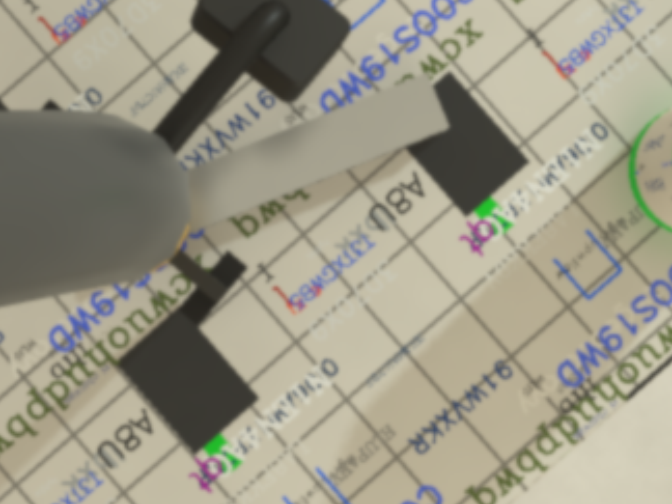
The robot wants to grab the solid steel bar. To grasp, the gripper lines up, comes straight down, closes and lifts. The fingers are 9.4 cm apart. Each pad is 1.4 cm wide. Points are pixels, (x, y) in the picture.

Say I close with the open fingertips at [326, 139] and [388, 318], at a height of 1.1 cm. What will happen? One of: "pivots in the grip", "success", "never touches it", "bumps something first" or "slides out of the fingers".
bumps something first
